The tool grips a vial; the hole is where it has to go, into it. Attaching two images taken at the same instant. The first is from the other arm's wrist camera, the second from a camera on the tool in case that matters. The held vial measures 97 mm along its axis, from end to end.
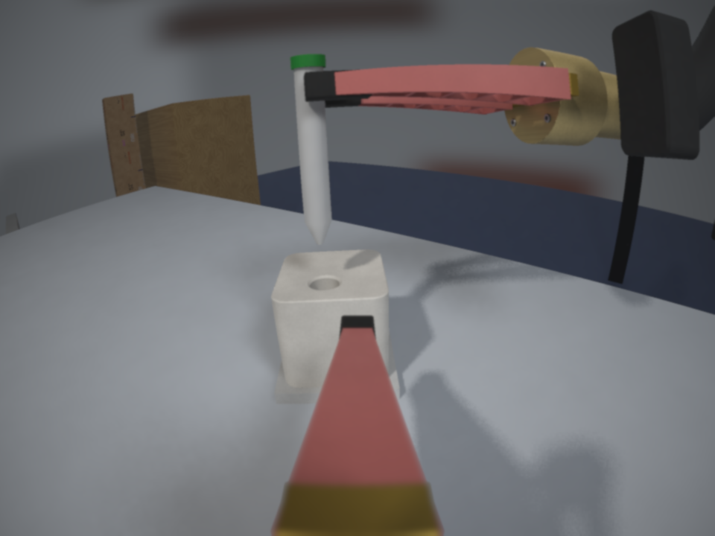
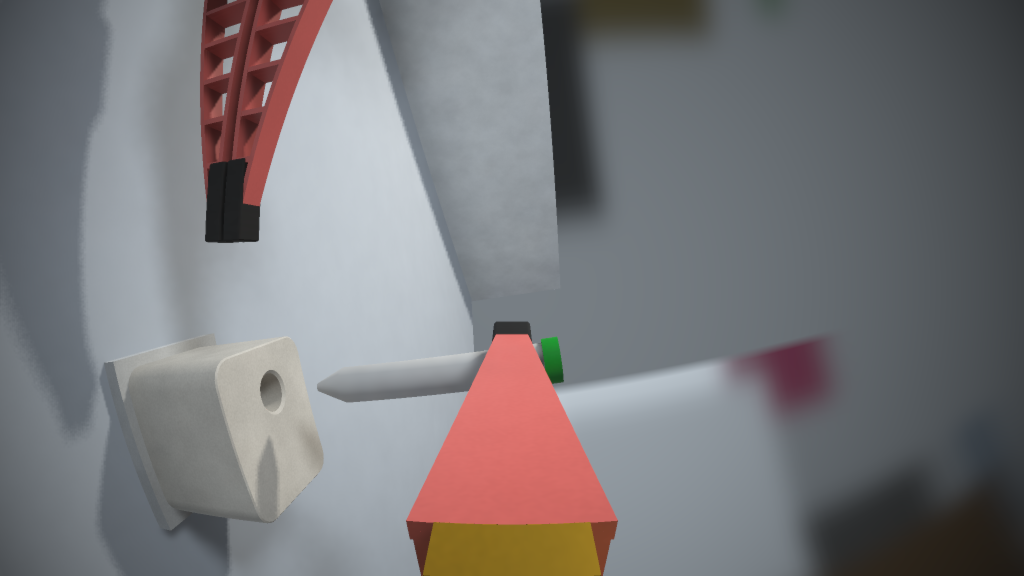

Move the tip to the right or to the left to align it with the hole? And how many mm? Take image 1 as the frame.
0.8 mm right
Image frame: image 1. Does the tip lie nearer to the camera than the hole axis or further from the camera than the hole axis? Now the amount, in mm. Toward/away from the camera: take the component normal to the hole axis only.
0.5 mm nearer
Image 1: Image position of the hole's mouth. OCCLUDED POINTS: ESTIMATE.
x=324, y=282
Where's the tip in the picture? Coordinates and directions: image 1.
x=319, y=243
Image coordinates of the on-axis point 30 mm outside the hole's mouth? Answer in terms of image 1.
x=320, y=231
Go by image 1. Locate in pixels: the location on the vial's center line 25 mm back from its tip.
x=316, y=197
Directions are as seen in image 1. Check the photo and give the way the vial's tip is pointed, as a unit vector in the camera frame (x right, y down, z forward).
[0.04, 0.91, 0.41]
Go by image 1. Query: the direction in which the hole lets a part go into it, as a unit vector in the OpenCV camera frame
[0.04, 0.91, 0.41]
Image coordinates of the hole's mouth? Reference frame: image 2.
x=273, y=392
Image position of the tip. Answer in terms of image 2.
x=318, y=387
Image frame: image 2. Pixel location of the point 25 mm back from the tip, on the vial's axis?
x=374, y=382
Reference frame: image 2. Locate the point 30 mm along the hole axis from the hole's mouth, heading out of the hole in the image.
x=332, y=387
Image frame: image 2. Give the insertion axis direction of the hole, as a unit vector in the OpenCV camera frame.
[-0.99, 0.14, 0.04]
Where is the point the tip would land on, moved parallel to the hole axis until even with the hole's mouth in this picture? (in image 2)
x=273, y=390
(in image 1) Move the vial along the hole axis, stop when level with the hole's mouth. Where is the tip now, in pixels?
x=323, y=283
